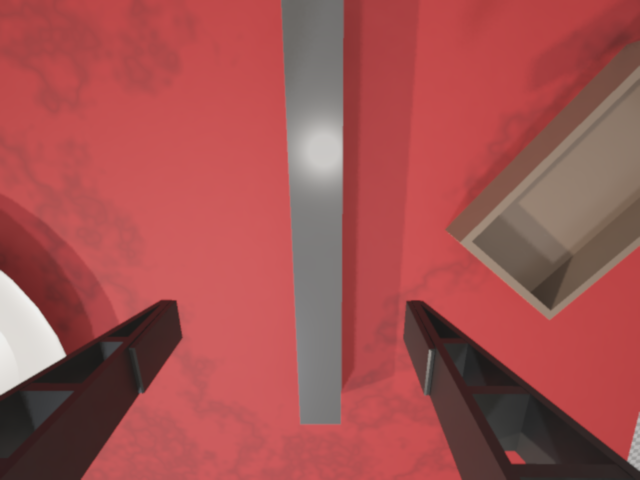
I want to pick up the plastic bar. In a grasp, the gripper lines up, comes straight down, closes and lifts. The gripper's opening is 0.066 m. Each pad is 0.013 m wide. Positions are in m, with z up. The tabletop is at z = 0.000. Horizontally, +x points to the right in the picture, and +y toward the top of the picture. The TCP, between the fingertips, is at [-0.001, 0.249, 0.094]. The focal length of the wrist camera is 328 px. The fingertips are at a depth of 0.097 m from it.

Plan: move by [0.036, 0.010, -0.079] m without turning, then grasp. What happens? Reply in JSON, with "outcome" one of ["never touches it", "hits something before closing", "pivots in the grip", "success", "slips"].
{"outcome": "hits something before closing"}

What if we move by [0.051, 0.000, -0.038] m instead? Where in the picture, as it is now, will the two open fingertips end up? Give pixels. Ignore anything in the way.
[346, 268] and [511, 268]

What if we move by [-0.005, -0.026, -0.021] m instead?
[198, 348] and [371, 349]

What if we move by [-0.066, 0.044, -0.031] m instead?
[12, 158] and [201, 157]
